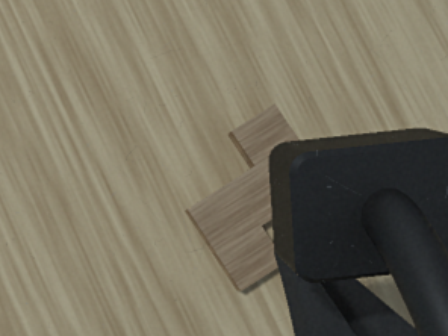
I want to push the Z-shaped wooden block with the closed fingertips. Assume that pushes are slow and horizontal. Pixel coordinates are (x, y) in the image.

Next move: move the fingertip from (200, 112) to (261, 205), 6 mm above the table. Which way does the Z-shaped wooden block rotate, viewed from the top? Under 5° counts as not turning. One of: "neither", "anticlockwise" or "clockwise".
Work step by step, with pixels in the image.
In the image, it goes mostly down.
The center of mass is at (255, 196).
The push's line passes through the center of mass.
Pushing down, through the center of mass, slides it with almost no turn.
Answer: neither
